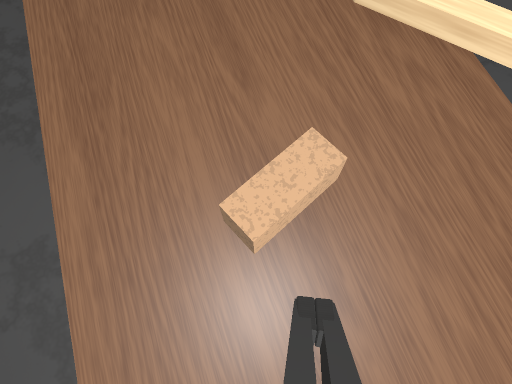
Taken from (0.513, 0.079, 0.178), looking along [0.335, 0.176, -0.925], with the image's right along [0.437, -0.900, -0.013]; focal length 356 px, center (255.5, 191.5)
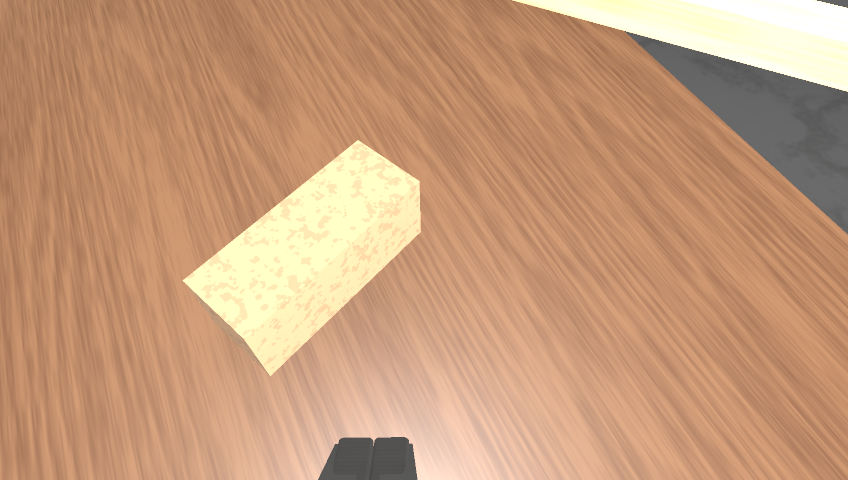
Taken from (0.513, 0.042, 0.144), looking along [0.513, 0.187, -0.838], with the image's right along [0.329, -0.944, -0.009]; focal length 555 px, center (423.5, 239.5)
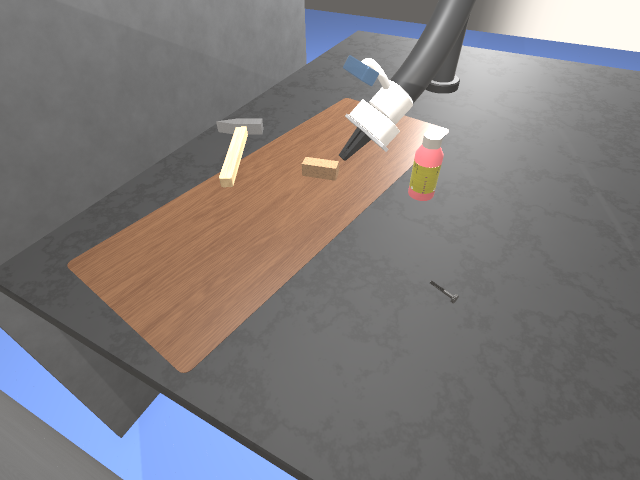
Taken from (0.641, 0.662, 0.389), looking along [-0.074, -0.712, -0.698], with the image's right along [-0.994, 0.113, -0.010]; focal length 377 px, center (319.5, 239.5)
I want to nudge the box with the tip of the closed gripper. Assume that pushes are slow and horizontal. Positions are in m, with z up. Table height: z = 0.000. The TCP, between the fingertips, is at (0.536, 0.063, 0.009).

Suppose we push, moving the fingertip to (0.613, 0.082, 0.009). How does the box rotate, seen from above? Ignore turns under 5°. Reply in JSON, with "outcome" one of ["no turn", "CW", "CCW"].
{"outcome": "CCW"}

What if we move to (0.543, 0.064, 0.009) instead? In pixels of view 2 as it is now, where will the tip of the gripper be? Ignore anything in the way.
(382, 423)

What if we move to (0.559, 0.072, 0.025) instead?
(369, 330)

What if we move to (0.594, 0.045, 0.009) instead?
(512, 273)
